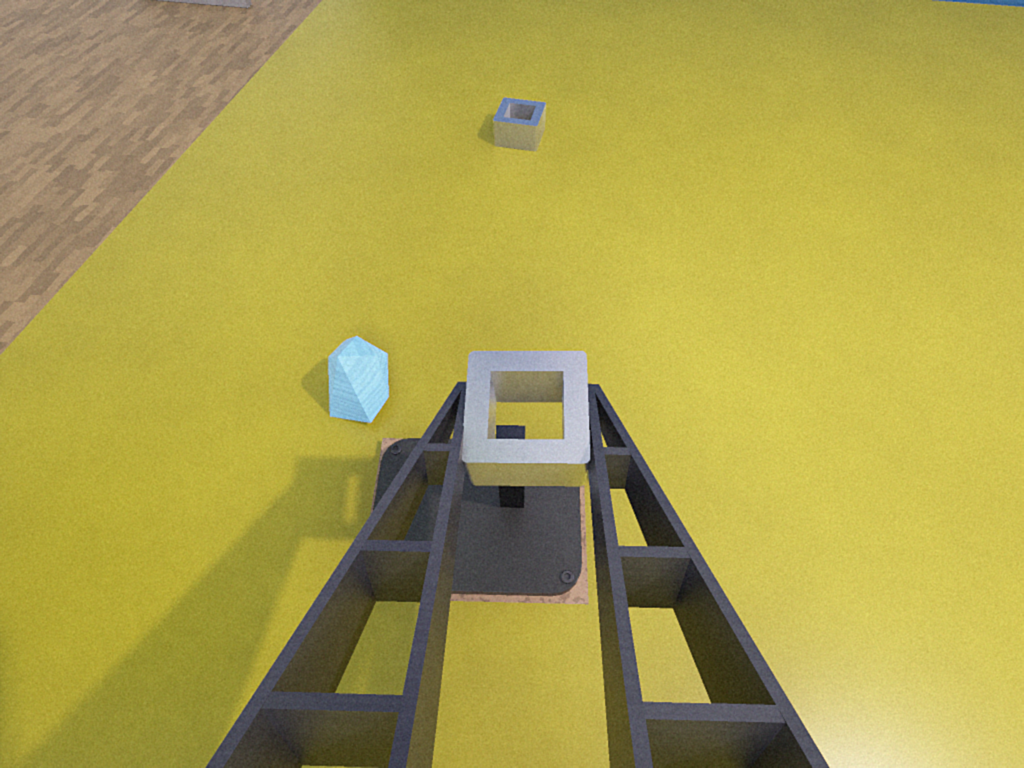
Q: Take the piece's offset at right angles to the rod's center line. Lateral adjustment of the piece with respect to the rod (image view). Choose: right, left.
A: Left

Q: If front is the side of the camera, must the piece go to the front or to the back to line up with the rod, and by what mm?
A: To the back, 10.2 mm.

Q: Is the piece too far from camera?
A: No

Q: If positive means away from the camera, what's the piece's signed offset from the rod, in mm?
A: -10.2 mm

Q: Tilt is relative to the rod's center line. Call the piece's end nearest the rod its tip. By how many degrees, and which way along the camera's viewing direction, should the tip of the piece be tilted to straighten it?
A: 4° toward the camera

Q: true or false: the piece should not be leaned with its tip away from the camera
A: true

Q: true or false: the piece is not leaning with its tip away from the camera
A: false

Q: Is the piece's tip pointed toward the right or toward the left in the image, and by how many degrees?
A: Toward the right, 2°

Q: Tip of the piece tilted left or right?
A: Right
